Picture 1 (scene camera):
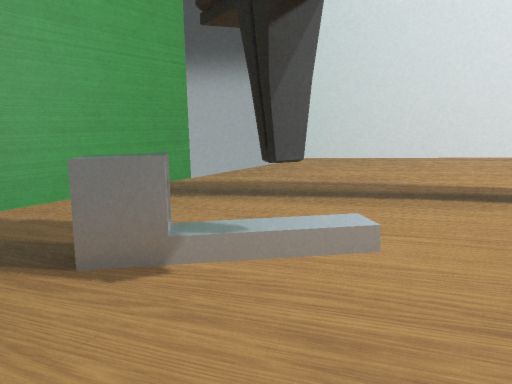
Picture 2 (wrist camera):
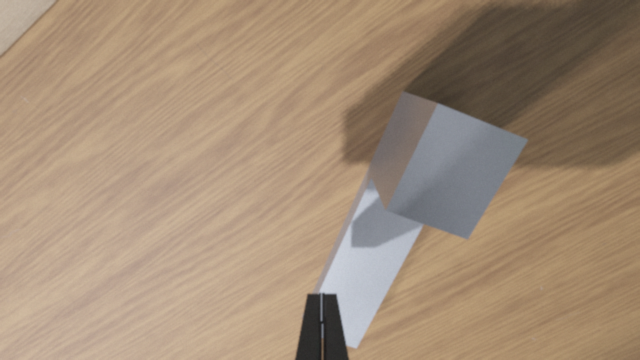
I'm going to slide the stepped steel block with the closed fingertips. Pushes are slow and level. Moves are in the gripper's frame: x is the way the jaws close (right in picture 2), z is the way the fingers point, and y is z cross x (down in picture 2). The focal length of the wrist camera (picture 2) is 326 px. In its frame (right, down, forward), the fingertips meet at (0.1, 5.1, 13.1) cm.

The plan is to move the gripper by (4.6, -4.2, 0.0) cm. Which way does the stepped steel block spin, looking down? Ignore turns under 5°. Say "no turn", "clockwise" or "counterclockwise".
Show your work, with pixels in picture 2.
The push goes from (321, 305) to (449, 211).
In picture 2, it goes mostly right.
The center of mass is at (400, 205). Projected to the push's height, it's at (416, 234).
The push's line passes through the center of mass.
Pushing right, through the center of mass, slides it with almost no turn.
Answer: no turn

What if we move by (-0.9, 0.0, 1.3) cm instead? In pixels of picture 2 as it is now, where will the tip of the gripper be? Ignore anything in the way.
(300, 284)

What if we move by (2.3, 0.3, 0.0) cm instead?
(378, 312)

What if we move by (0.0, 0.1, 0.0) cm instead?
(321, 308)

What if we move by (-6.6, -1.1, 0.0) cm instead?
(152, 283)

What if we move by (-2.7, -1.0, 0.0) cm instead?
(253, 284)
